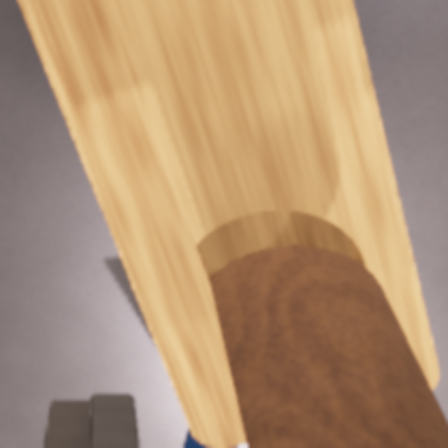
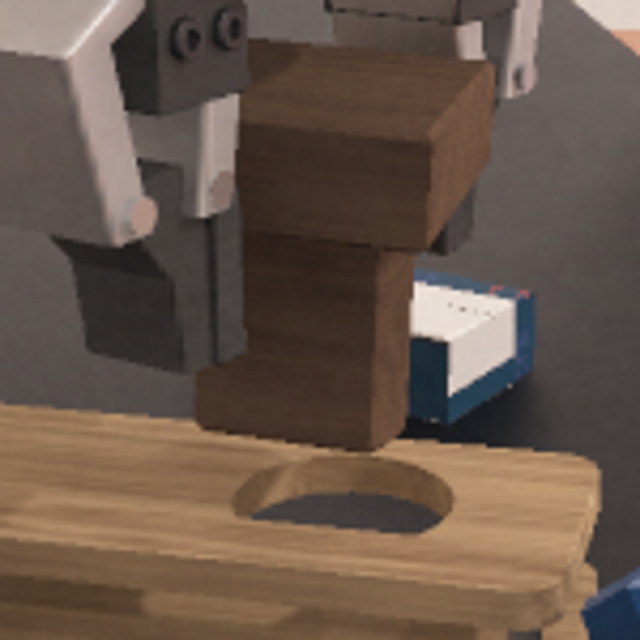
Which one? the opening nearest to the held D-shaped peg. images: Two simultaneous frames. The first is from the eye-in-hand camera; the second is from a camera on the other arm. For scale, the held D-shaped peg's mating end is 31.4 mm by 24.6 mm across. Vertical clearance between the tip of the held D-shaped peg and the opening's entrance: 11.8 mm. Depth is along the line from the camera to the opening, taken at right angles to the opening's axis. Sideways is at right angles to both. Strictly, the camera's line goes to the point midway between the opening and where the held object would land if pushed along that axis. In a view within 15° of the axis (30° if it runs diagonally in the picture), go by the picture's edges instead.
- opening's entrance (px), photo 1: x=270, y=288
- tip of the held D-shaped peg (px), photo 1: x=283, y=315
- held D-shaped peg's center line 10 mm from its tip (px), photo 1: x=302, y=375
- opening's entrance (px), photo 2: x=342, y=499
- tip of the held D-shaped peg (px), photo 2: x=299, y=421
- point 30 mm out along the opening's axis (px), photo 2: x=339, y=308
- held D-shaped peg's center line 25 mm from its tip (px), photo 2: x=304, y=262
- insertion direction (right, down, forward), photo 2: [0.01, 0.94, 0.35]
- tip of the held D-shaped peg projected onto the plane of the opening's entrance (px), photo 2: x=301, y=494
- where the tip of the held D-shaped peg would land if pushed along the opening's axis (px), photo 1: x=263, y=259
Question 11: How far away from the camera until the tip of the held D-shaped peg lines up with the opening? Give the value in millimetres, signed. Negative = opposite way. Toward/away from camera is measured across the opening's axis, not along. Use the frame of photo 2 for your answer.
-2
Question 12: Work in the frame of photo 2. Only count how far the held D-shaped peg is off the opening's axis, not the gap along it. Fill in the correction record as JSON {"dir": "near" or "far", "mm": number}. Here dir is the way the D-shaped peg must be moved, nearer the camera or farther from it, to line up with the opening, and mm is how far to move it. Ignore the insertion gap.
{"dir": "near", "mm": 2}
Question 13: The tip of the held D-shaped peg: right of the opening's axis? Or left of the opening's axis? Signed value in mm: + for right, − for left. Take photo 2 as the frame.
-6
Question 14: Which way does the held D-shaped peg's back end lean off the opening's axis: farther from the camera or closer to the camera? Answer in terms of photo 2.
closer
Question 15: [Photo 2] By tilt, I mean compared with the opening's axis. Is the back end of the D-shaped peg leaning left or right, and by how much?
Right, 2.9°
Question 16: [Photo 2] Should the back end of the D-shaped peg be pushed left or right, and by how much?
Left, 2.9°
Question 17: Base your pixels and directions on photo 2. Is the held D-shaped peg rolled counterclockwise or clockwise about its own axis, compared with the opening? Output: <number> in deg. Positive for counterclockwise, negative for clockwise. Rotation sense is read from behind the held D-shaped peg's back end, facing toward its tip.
+0.2
